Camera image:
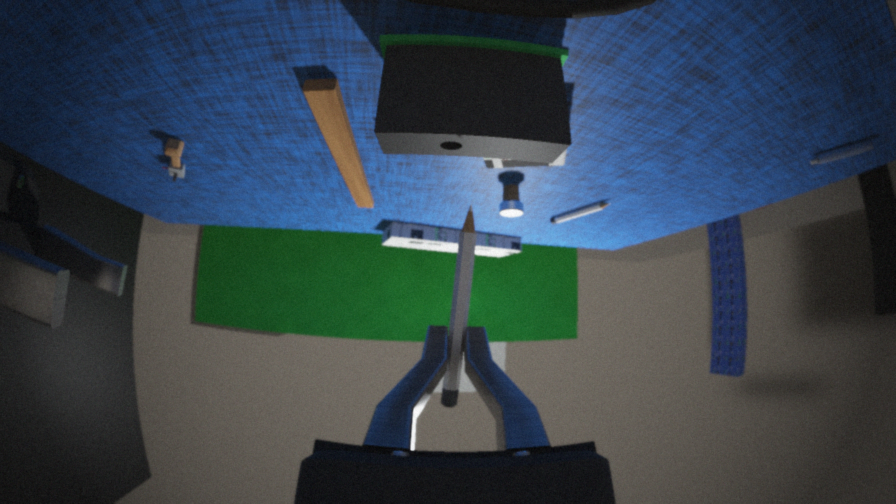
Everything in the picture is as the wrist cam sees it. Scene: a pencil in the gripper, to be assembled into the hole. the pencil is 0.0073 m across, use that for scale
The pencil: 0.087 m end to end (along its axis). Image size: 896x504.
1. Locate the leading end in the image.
(471,204)

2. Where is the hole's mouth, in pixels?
(451,145)

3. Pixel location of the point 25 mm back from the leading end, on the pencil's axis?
(464,264)

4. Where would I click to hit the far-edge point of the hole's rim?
(451,150)

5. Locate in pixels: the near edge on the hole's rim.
(450,141)

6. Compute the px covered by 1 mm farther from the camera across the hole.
1.0

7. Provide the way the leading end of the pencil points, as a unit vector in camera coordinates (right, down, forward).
[0.11, -0.99, 0.02]

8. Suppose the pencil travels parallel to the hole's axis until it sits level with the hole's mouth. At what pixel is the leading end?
(471,162)

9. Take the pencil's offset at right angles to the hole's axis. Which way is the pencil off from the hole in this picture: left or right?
right

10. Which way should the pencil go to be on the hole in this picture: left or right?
left

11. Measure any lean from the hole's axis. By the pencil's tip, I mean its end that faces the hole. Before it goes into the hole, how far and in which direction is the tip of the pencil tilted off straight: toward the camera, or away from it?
3° toward the camera

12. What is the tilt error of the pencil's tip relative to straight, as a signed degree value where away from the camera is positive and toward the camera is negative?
-3°

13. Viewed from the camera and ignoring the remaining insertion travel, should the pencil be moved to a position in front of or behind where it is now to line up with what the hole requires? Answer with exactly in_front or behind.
in_front

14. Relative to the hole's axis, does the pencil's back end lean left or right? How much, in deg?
4° left

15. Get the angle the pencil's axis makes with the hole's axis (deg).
5
